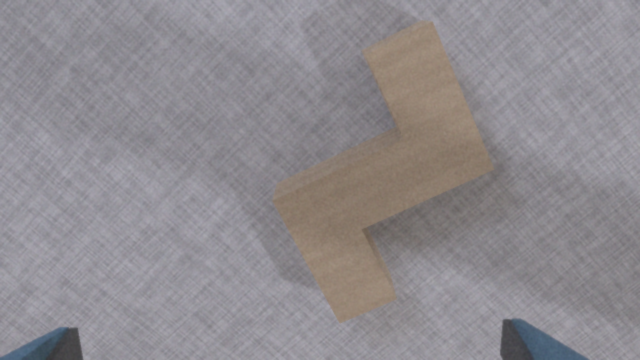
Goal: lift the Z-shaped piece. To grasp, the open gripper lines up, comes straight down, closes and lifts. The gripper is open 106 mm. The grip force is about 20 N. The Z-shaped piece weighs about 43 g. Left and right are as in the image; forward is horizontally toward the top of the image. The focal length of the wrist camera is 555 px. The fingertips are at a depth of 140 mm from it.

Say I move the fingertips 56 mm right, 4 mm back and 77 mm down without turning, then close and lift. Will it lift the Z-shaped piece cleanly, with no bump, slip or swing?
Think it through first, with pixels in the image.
Open fingertips: (309, 238) and (583, 232)
Their height above the table: 11 mm
Way in: a finger hits the Z-shaped piece at (304, 254).
Answer: No.
